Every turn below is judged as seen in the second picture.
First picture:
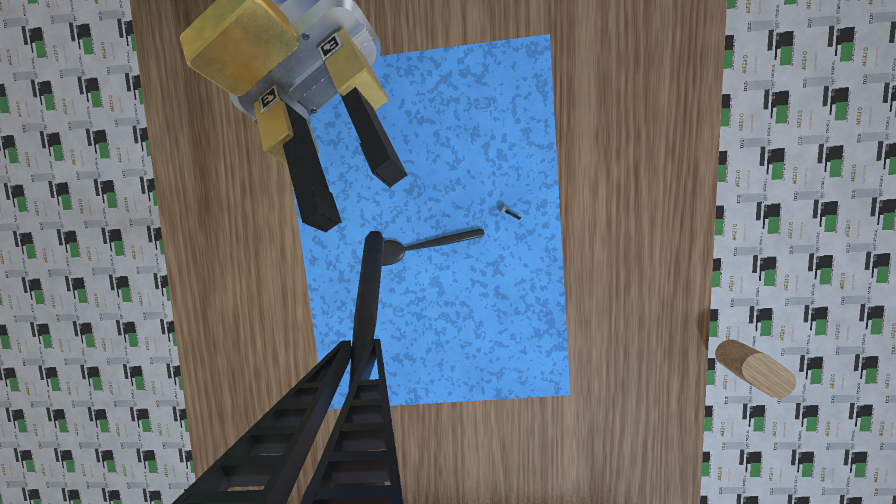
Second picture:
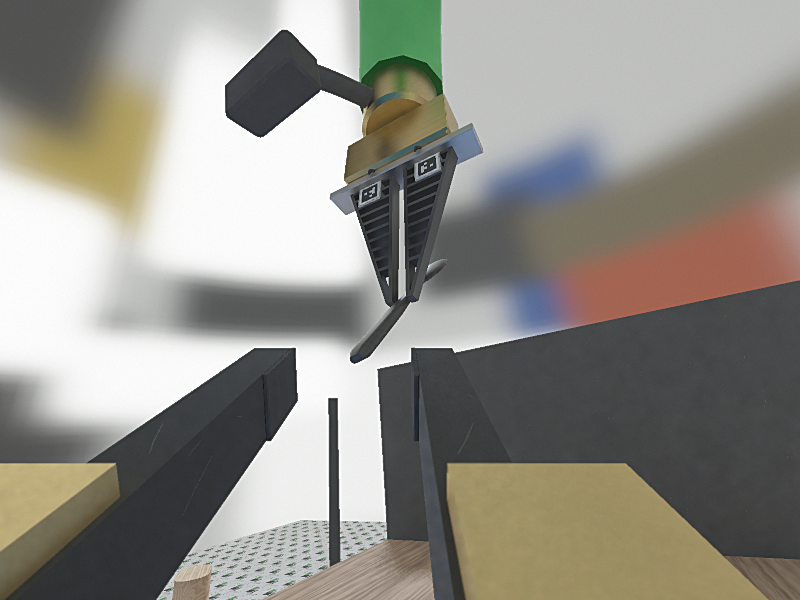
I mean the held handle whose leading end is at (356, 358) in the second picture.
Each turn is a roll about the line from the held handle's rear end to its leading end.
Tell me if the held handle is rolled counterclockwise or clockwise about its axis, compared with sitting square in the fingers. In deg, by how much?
counterclockwise, 10 degrees

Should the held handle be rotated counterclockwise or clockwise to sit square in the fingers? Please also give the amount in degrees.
clockwise, 10 degrees
